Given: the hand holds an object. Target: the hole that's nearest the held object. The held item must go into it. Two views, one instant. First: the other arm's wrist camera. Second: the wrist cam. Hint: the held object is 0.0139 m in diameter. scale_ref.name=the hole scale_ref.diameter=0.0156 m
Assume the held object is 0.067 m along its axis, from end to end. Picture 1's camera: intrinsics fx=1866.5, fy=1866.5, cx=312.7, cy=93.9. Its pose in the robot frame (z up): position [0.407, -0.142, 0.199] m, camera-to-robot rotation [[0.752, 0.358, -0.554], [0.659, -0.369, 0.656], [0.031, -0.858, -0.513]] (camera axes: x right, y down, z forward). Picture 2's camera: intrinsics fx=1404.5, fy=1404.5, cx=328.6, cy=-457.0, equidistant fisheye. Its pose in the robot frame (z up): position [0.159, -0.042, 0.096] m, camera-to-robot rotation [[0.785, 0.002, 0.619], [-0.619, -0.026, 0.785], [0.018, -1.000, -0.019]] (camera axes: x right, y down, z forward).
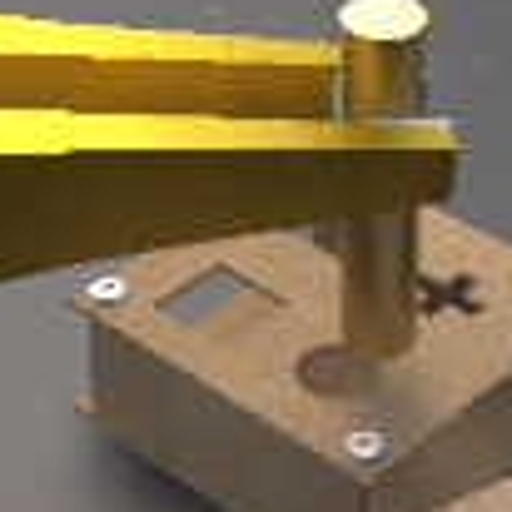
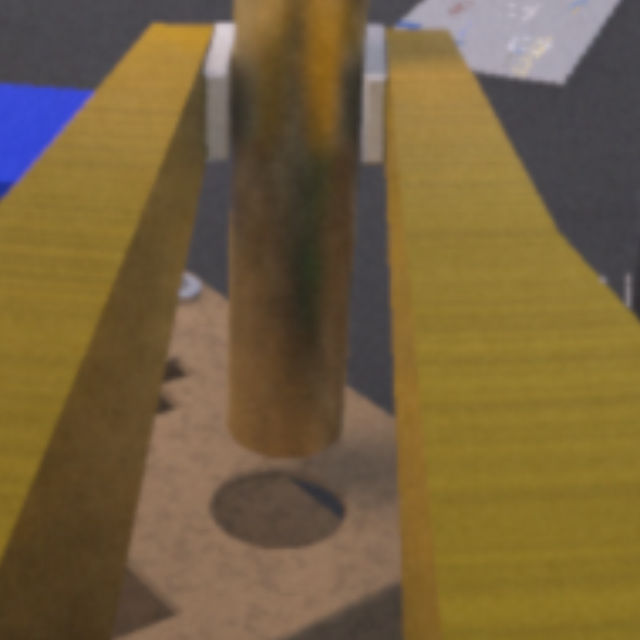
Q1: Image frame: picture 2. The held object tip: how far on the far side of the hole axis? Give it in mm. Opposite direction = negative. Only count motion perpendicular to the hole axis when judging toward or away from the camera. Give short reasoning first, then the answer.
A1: Picture 2: tip at (284, 423), hole at (280, 505)
Picture 1: tip at (378, 335), hole at (337, 371)
Let g be the gap along the axis, d the offset away from picture 2's camera, and s the offset to the right in picture 2
s ≈ 0.5 mm
In picture 2 it looks 10.5 mm out along the axis: 0.76 g + 0.65 d = 10.5
In picture 1 it looks 7.1 mm across the axis (right is positive): 0.97 d + 0.25 s = 7.1
Solving: g = 7.7 mm, d = 7.2 mm
Answer: 7.2
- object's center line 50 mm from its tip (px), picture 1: (382, 104)
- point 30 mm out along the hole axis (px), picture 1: (344, 237)
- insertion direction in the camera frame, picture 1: [-0.03, 0.86, 0.51]
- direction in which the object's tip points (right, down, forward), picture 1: [0.01, 0.84, 0.54]
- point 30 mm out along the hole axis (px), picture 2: (281, 304)
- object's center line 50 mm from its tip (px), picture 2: (298, 61)
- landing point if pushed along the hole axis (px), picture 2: (284, 470)
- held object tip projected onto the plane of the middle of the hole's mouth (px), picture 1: (376, 369)
